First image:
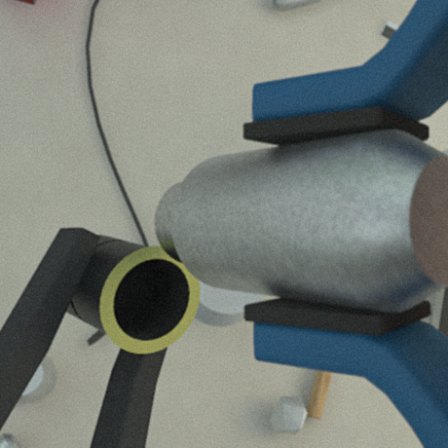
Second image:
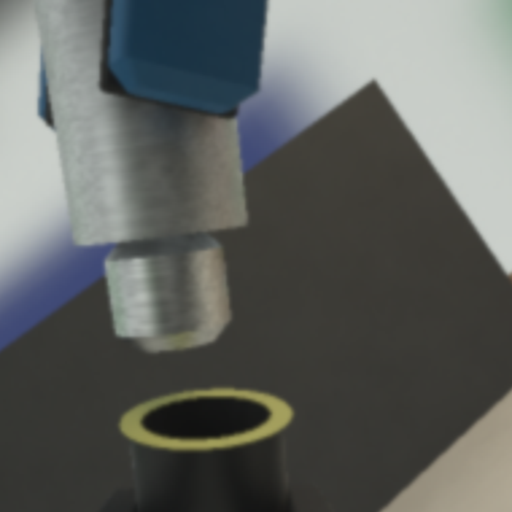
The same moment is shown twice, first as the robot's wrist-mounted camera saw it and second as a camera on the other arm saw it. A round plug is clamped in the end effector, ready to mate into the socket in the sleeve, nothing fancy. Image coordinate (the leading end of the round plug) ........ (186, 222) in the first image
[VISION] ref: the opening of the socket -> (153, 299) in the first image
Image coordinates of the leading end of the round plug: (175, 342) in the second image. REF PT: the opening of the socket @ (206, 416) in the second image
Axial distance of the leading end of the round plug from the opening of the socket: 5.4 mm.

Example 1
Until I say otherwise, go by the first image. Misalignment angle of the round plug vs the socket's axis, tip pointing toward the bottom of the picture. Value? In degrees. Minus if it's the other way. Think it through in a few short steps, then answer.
Tip at (186, 222)
50 mm back along its center line: (407, 220)
If it were straight, that would be at (408, 263)
The difference has a component of 39.0 px toward the top of the picture
At about 8.23 px/mm, that's 39.0 / 8.23 = 4.7 mm
Its tail end leans asin(4.7 / 50) = 5° that way, so its tip points toward the bottom of the picture
=> 5
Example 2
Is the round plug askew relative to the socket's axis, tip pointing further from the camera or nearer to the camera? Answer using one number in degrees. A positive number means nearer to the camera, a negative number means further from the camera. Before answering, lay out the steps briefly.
Tip at (186, 222)
50 mm back along its center line: (407, 220)
If it were straight, that would be at (408, 263)
The difference has a component of 10.3 px nearer to the camera
At about 5.1 px/mm, that's 10.3 / 5.1 = 2.0 mm
Its tail end leans asin(2.0 / 50) = 2° that way, so its tip points further from the camera
=> -2
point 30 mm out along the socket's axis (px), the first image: (251, 338)
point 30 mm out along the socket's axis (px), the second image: (186, 145)
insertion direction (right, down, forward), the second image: [0.06, 0.92, 0.38]
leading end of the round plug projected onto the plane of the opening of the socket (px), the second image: (179, 381)
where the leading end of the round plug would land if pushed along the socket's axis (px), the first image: (171, 219)
